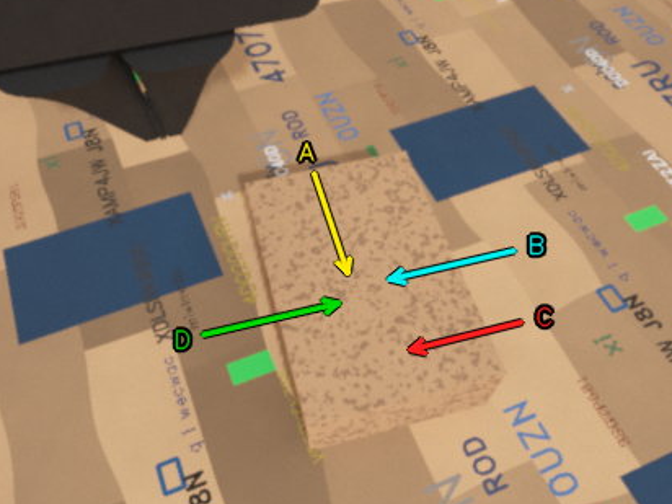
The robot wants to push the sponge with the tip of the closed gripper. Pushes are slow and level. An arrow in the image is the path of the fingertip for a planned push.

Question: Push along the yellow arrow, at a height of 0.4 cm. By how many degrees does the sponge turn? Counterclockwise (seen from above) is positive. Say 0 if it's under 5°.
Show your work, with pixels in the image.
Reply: The push goes from [314, 173] to [347, 272].
In the image, it goes mostly down.
The center of mass is at [361, 290]. Projected to the push's height, it's at [360, 304].
The push's line passes through the center of mass.
Pushing down, through the center of mass, slides it with almost no turn.
Answer: 0
